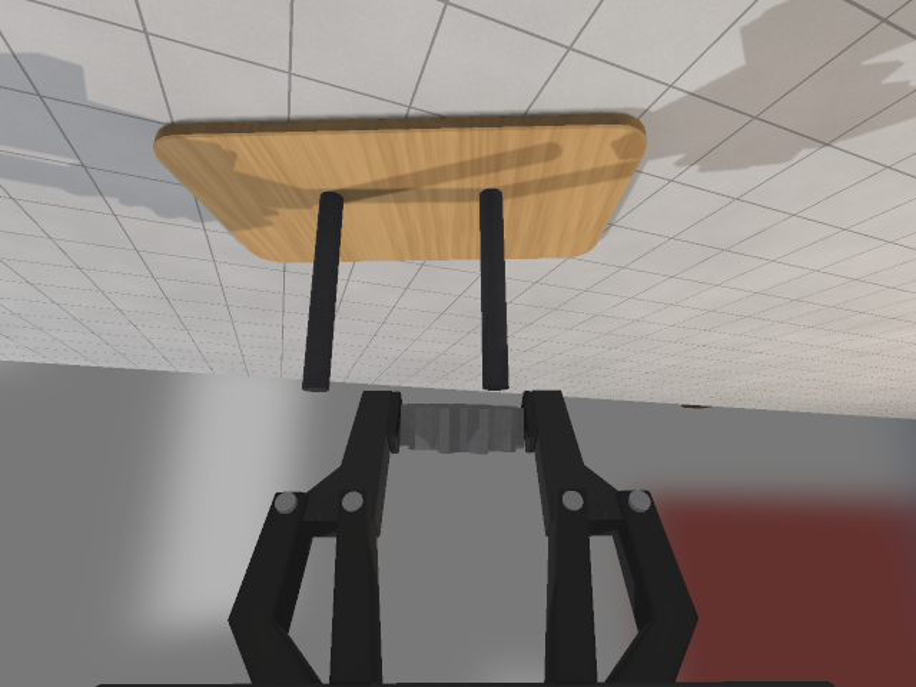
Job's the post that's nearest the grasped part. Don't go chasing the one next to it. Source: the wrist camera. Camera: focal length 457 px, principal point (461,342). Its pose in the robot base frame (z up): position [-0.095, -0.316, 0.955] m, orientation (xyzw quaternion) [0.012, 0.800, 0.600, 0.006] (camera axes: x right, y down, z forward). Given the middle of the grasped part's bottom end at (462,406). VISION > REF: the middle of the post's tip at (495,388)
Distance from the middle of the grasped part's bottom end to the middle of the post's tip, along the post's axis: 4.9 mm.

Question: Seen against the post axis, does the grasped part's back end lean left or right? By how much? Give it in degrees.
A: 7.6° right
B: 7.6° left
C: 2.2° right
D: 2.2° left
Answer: D
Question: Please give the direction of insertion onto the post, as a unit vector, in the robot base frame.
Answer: [0.00, 0.00, -1.00]
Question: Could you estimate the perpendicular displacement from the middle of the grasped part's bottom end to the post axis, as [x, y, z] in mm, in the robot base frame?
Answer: [-9.6, -0.5, 0.0]
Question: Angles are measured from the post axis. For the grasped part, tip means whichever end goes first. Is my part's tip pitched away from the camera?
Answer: No.
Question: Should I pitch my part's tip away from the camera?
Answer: Yes.
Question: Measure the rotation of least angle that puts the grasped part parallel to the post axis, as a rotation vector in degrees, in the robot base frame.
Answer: [11, -2, 0]
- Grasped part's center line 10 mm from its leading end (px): (461,441)
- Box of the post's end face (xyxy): [482, 385, 509, 390]
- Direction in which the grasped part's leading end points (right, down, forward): [0.03, -1.00, 0.10]
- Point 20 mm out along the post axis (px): (497,460)
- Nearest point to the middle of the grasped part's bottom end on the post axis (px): (496,405)
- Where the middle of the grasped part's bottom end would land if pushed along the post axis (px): (462,388)
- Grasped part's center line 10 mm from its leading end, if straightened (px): (462,441)
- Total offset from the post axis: 10 mm
